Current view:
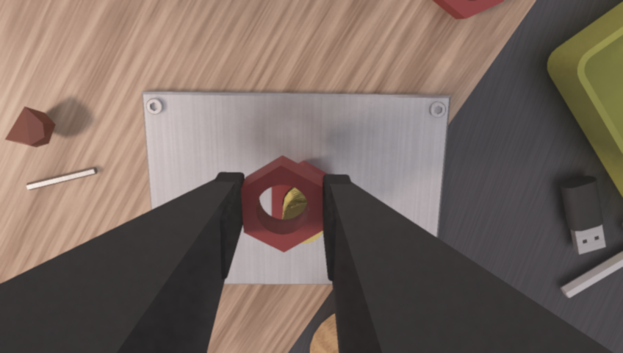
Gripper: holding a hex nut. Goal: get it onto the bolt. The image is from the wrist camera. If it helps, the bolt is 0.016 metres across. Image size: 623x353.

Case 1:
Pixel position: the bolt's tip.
(303, 224)
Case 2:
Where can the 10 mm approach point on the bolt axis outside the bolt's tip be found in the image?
(304, 235)
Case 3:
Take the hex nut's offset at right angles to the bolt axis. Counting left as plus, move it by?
-7.4 mm
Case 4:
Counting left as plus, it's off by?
7.4 mm
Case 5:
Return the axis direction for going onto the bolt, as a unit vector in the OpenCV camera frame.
[-0.02, -0.28, 0.96]
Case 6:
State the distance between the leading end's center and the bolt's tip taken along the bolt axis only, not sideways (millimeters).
3.5
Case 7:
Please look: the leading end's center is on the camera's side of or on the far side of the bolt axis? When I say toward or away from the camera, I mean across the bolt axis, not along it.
Camera's side
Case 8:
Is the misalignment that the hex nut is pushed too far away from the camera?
No
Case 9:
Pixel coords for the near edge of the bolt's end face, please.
(304, 205)
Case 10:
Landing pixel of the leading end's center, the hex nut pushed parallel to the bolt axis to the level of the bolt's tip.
(284, 193)
